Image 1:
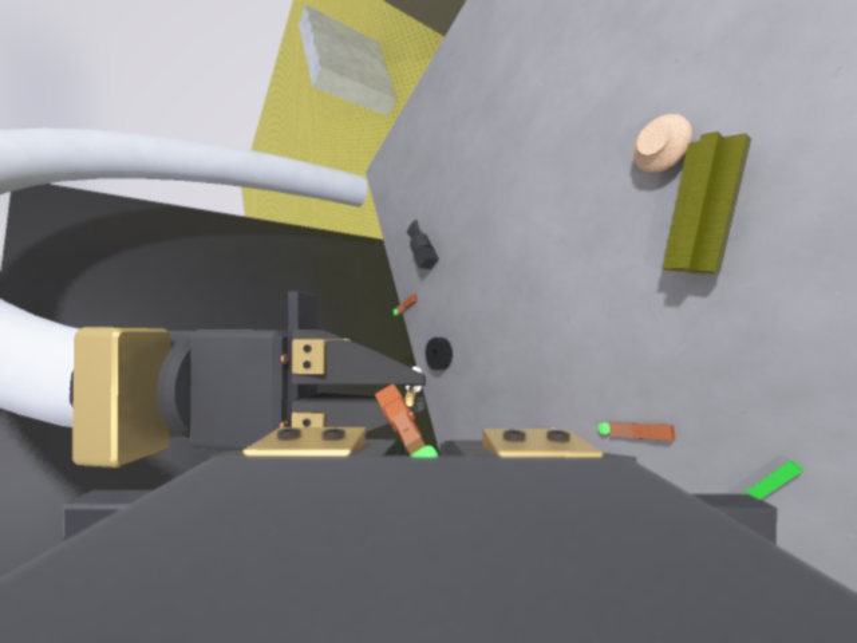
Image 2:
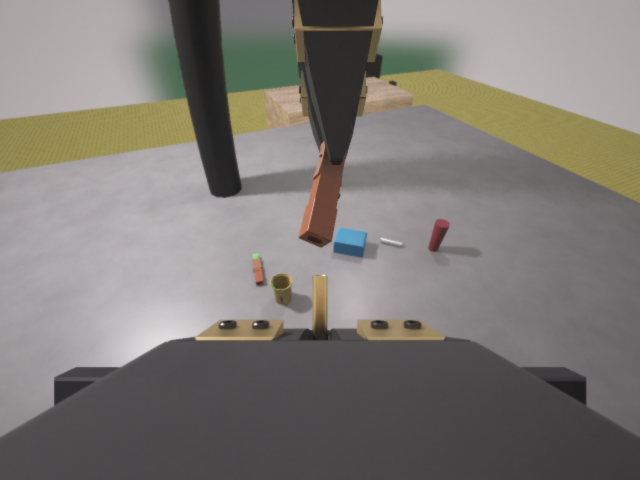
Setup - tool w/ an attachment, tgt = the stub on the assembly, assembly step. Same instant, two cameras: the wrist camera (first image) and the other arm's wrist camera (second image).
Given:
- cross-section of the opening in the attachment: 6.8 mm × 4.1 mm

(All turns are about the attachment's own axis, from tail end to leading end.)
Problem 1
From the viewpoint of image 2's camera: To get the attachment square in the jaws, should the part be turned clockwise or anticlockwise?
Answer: Anticlockwise

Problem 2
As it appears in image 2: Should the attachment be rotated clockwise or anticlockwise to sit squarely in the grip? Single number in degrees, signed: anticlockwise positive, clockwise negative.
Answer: +27
